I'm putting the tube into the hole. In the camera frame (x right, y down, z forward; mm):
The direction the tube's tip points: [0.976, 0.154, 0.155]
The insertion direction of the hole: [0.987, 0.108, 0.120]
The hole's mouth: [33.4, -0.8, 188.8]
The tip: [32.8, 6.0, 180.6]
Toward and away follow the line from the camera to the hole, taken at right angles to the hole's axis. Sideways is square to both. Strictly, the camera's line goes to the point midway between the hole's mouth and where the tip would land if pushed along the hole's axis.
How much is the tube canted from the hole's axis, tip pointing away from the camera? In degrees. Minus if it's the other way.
2
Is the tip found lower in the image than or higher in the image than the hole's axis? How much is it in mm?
Lower, 6.8 mm
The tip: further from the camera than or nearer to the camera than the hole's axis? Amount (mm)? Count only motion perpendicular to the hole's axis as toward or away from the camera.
Nearer, 8.3 mm
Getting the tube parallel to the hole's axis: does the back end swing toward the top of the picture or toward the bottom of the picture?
Down
